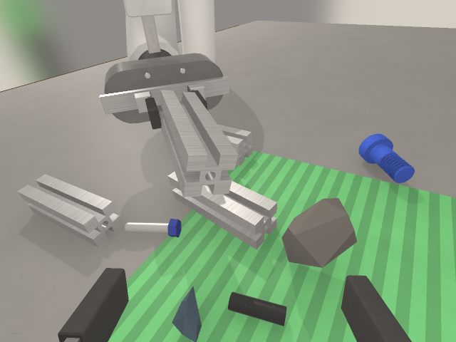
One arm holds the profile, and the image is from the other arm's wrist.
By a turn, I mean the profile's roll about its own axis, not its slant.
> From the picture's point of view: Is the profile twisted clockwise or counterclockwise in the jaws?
Clockwise
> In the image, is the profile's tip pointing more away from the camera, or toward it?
Toward
